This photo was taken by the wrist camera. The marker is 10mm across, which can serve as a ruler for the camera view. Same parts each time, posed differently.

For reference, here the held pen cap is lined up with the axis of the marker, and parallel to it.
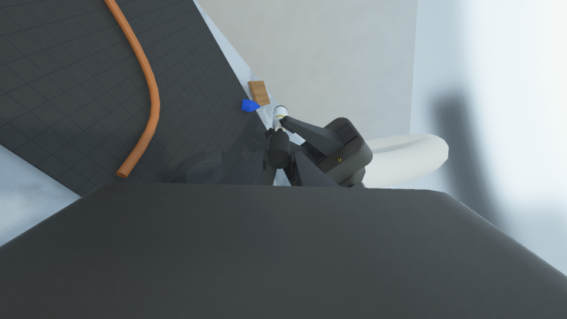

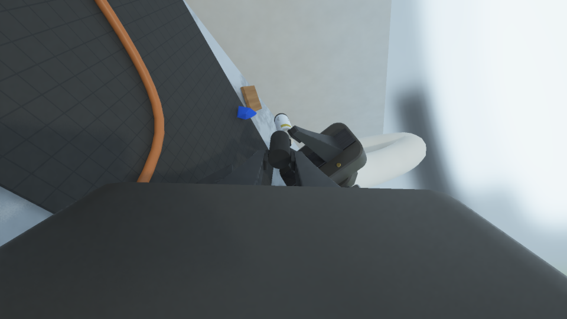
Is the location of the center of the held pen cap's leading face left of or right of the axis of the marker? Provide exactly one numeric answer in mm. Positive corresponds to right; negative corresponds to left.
-6.1
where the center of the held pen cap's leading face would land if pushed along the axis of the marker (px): (279,138)

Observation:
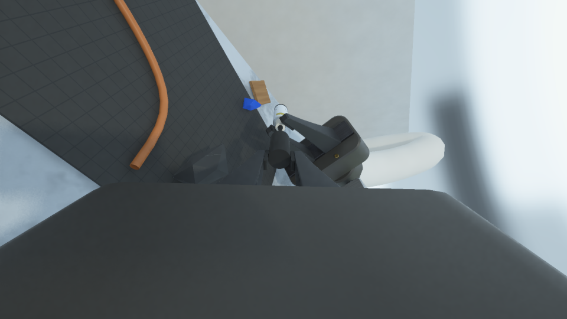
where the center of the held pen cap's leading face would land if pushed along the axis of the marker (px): (280,128)

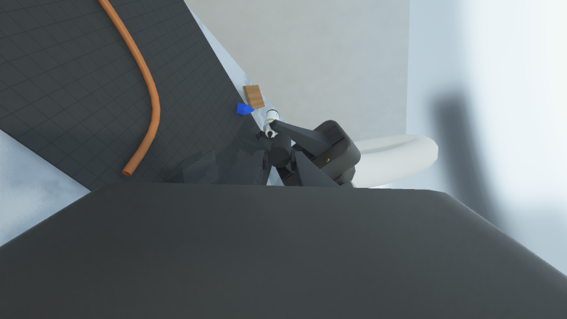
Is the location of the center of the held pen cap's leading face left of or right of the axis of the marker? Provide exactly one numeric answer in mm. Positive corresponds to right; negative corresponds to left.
+10.9
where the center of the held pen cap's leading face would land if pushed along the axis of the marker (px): (282,129)

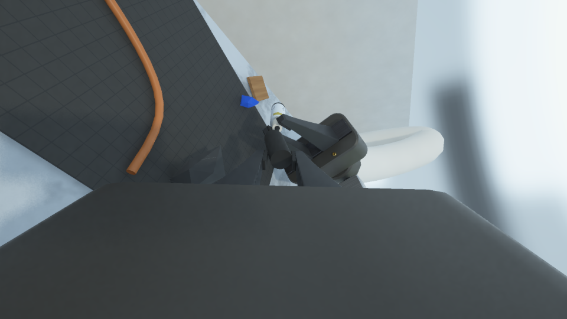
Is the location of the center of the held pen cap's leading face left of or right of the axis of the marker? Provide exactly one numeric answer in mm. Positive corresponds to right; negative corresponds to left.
-2.7
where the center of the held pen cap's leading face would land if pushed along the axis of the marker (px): (274,127)

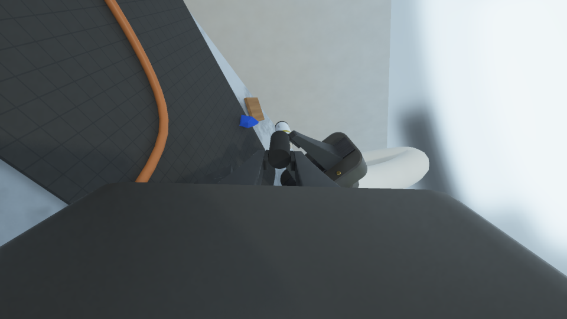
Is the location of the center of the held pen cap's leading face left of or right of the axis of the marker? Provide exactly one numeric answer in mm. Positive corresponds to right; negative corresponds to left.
-4.5
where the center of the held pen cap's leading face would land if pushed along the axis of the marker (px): (279,137)

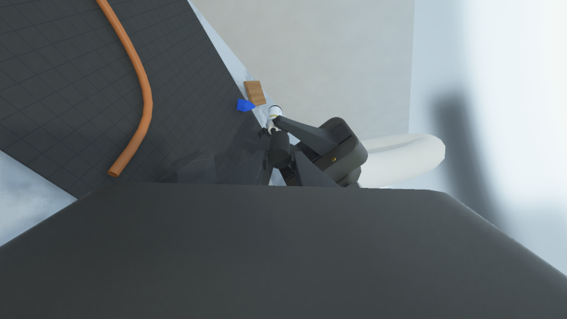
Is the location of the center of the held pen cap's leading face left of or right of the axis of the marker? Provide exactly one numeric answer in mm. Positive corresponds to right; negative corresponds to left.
+6.1
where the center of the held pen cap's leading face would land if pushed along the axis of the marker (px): (280,133)

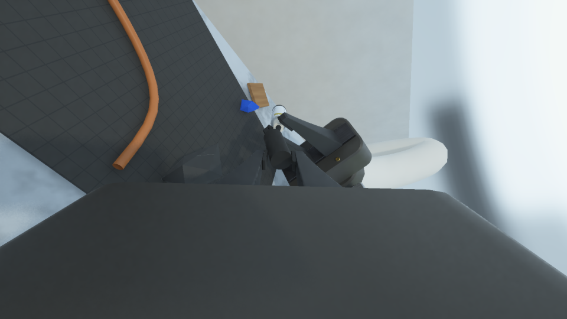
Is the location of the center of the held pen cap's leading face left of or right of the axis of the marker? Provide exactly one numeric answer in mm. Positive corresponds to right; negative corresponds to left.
-3.9
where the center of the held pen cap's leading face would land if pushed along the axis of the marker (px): (273,131)
